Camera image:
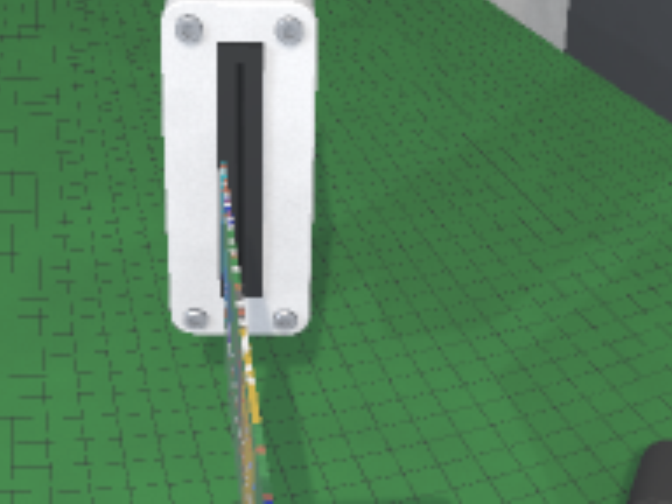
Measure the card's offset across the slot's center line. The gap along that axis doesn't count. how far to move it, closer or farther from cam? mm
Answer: closer, 5 mm
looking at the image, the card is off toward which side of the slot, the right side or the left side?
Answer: the left side
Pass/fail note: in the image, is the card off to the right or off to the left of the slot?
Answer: Off to the left
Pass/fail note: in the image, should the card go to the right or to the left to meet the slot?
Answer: To the right
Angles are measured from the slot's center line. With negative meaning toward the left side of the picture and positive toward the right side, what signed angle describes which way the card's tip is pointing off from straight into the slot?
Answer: -5°
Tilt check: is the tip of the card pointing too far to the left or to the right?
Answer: left
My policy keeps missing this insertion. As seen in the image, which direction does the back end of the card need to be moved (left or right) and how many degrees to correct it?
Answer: Left, 5 degrees
